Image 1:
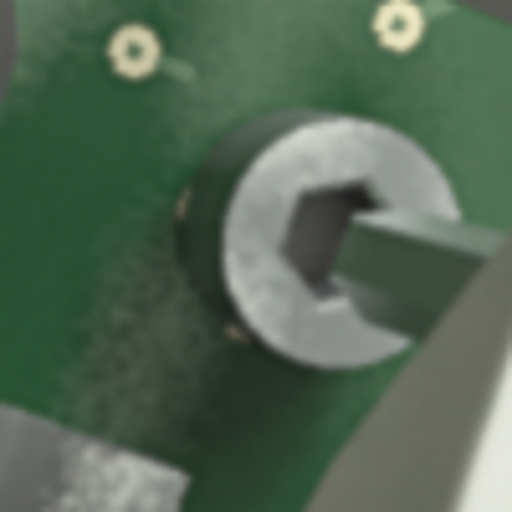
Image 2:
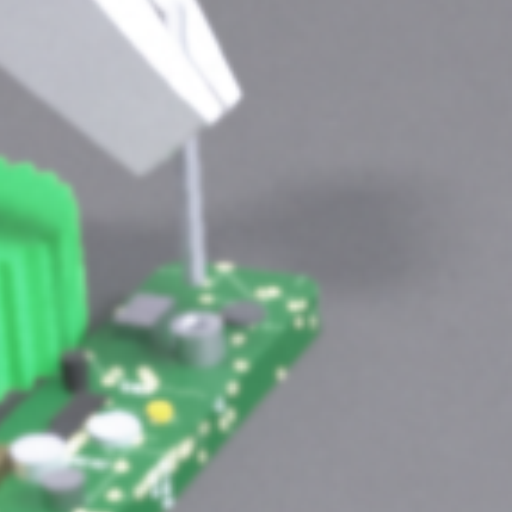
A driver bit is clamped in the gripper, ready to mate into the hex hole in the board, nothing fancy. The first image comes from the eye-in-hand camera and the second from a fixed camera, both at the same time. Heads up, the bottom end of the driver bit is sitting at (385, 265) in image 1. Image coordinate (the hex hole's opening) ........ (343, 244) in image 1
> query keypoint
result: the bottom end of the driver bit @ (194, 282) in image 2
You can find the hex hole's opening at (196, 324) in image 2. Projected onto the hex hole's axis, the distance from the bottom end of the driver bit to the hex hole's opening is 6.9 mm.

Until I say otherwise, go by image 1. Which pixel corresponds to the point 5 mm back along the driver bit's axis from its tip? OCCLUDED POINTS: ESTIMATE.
(431, 280)
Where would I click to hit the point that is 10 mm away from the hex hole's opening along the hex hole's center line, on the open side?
(437, 274)
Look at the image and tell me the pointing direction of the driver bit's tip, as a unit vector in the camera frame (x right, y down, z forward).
[-0.29, -0.15, 0.94]
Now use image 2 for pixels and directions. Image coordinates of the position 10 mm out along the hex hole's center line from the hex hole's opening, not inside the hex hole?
(192, 266)
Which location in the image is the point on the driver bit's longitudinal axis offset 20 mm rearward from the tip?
(186, 163)
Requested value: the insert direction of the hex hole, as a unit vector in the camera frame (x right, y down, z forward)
[0.06, 0.86, 0.51]
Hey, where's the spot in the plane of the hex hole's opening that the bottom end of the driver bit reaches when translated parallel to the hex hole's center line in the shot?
(196, 322)
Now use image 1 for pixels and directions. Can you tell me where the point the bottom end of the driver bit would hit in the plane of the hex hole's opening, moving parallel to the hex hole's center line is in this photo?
(323, 244)
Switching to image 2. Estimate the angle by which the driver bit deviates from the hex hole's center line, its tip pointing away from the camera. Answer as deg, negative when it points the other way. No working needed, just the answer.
-1.0
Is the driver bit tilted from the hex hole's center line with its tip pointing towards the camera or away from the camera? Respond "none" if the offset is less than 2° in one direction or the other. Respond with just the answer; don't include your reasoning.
none
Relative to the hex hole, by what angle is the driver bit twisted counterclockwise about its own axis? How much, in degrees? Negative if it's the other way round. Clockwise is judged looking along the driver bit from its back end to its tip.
-2.1
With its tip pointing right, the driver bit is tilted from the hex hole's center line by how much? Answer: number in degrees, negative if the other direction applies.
-0.5
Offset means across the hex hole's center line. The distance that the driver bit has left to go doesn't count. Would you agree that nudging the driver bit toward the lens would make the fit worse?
No
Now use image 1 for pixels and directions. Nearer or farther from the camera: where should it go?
farther
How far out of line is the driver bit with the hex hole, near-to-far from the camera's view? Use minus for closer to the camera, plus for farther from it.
-0.7 mm
